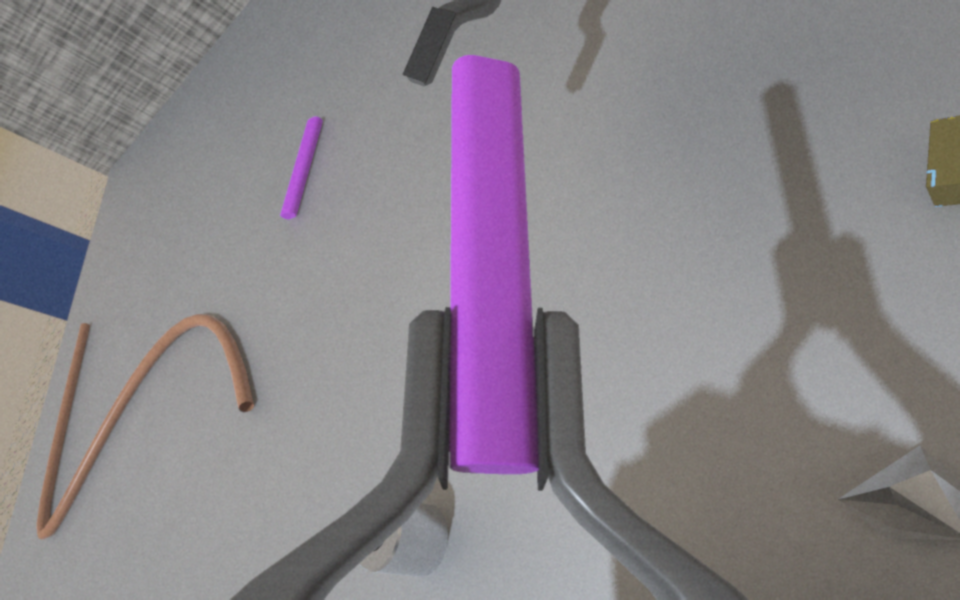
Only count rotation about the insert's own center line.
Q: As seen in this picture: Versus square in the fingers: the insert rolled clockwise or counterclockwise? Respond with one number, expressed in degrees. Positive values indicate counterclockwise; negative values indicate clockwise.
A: -16
